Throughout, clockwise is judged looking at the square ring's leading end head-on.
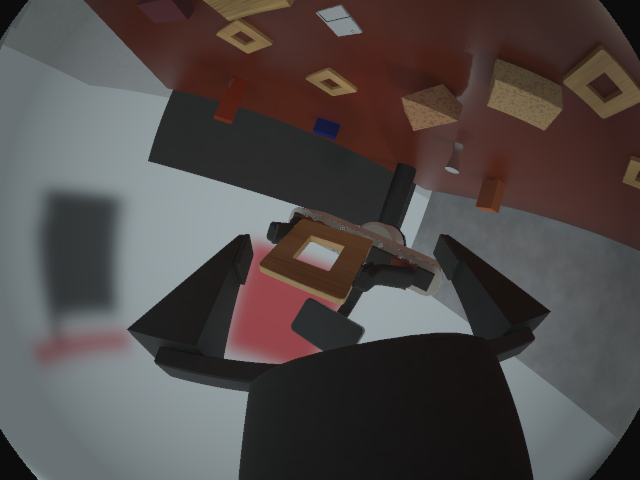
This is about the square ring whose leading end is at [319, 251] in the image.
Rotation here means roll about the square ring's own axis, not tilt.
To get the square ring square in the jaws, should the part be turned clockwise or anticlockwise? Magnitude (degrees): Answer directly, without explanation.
Clockwise, 9.4°
